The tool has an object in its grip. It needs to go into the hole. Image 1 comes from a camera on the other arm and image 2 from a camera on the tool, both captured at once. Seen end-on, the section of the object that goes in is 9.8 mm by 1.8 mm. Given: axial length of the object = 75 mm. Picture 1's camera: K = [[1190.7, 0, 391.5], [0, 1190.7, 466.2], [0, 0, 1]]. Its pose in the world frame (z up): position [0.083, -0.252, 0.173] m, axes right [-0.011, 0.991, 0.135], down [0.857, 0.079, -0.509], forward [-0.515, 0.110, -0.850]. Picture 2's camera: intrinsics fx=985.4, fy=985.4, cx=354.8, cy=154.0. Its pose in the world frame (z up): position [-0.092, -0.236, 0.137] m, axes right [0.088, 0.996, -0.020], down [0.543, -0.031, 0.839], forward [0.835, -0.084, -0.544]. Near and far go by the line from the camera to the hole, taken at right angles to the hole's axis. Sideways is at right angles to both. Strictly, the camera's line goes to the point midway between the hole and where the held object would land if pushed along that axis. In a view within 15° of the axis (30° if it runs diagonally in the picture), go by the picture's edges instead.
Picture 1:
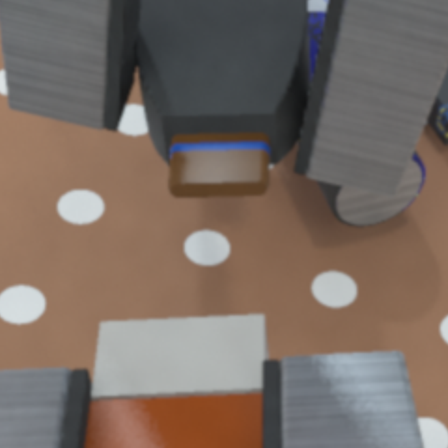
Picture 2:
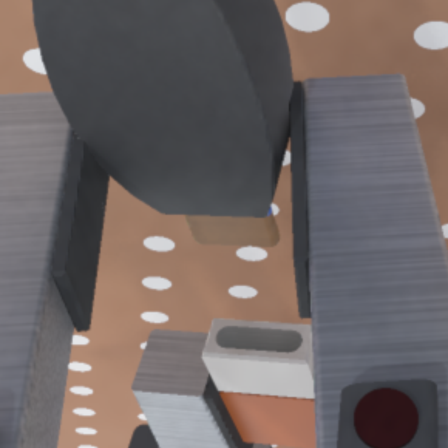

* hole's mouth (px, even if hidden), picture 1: (187, 338)
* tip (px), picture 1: (218, 189)
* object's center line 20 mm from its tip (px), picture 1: (223, 74)
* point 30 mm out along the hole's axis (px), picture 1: (198, 132)
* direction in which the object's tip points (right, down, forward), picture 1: [0.06, 0.77, -0.64]
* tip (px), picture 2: (237, 239)
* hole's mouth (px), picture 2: (258, 339)
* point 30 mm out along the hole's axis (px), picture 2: (195, 181)
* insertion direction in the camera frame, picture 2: [0.14, 0.67, 0.73]
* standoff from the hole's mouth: 20 mm
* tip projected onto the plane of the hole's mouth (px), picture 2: (275, 340)
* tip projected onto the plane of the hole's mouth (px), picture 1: (213, 337)
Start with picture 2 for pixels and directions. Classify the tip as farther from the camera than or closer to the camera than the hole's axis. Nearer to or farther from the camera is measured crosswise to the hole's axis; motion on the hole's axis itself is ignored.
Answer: closer
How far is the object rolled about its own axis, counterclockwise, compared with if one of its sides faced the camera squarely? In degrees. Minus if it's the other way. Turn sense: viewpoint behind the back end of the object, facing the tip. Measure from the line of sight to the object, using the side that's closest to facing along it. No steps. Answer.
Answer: -29
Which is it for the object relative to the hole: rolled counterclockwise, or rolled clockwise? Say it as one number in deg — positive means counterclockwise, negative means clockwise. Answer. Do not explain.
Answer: 1
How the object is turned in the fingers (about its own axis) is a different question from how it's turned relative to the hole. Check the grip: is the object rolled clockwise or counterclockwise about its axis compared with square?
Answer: clockwise
